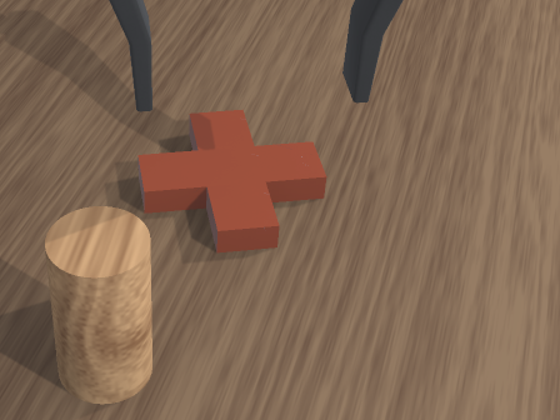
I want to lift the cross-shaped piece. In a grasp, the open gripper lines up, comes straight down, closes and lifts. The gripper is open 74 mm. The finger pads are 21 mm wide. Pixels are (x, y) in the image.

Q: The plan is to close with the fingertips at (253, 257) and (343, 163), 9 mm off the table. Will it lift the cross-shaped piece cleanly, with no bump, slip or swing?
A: No
